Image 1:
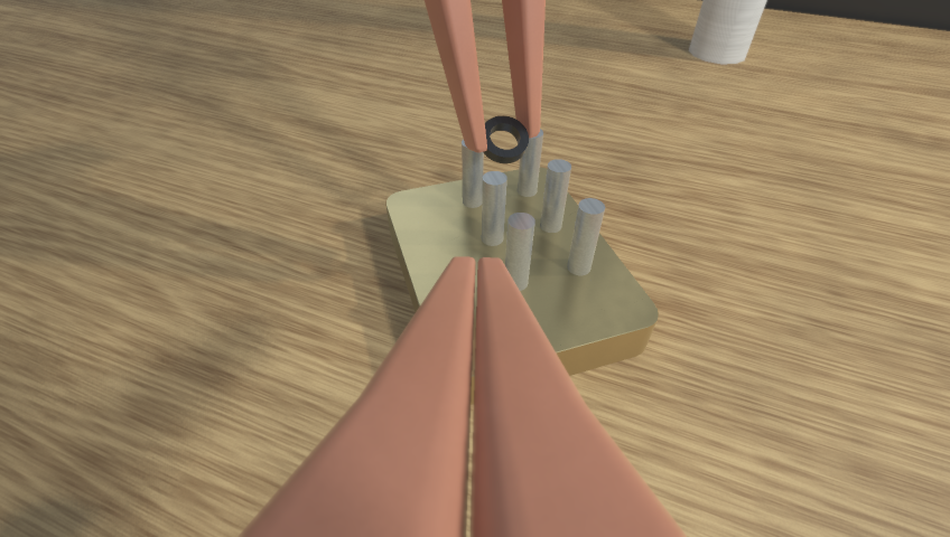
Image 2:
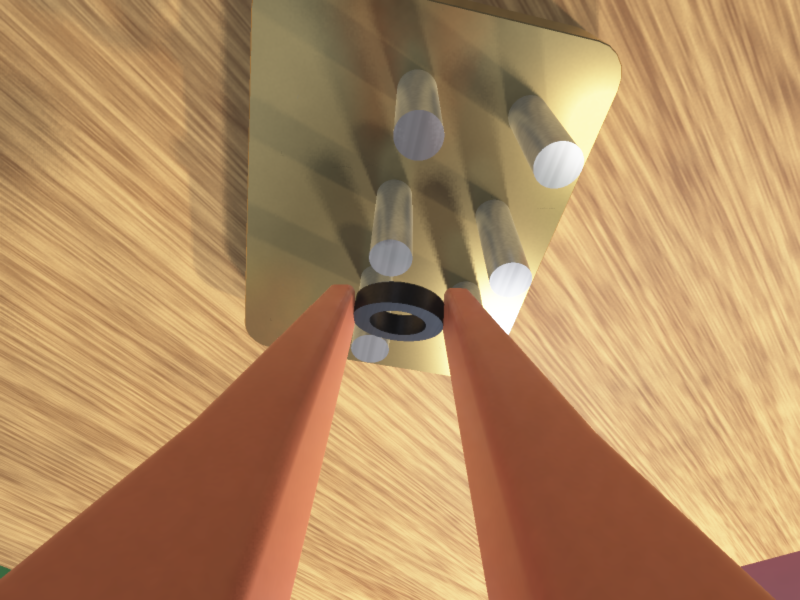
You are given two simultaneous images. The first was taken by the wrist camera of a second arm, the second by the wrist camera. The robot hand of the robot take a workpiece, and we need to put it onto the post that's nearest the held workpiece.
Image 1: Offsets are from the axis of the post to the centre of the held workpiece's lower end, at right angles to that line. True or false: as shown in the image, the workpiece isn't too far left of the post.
True

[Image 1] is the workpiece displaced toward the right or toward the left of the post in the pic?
toward the right

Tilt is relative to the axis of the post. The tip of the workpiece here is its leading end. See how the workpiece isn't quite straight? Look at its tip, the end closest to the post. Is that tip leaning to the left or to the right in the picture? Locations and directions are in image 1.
Left

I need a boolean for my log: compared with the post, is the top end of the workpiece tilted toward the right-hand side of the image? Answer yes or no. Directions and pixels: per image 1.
yes

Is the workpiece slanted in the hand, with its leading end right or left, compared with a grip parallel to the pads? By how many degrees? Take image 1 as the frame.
right, 4.9°

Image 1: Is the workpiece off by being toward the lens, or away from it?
Away from the lens, 0.7 mm.

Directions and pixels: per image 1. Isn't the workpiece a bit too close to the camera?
No

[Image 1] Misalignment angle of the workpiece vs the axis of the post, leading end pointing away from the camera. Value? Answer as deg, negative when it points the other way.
25.0
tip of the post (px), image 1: (494, 177)
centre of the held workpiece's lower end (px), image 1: (502, 143)
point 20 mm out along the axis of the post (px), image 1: (496, 137)
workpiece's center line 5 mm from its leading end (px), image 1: (505, 136)
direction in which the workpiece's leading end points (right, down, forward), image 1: [-0.14, 0.33, 0.93]
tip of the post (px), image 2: (390, 258)
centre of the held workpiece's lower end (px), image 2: (400, 302)
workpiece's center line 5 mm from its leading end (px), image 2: (397, 322)
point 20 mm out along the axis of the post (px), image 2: (387, 307)
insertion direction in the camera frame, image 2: [0.02, -0.60, 0.80]
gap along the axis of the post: 16.8 mm
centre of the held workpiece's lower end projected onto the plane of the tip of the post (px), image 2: (401, 261)
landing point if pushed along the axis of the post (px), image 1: (501, 177)

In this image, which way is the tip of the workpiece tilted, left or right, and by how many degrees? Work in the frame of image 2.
Right, 4.5 degrees
